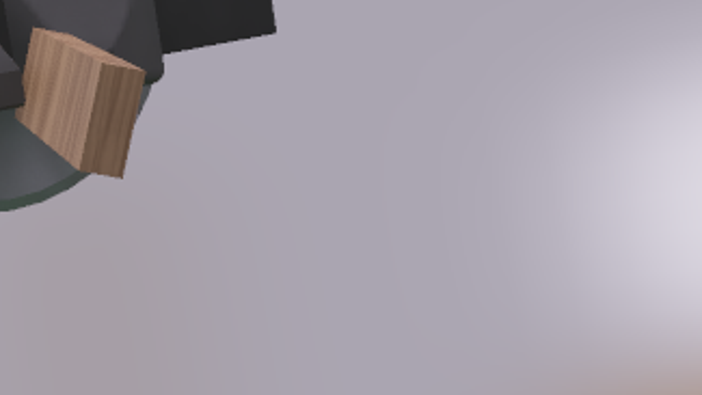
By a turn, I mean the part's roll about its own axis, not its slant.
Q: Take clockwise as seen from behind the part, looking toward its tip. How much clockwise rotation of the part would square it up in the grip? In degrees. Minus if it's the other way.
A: 21.4
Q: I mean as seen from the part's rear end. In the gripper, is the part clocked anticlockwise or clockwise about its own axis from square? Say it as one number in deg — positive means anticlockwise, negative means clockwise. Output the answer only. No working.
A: 21.4
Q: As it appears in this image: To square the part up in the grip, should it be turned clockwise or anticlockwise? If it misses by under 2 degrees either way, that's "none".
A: anticlockwise
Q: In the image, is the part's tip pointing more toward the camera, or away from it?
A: toward
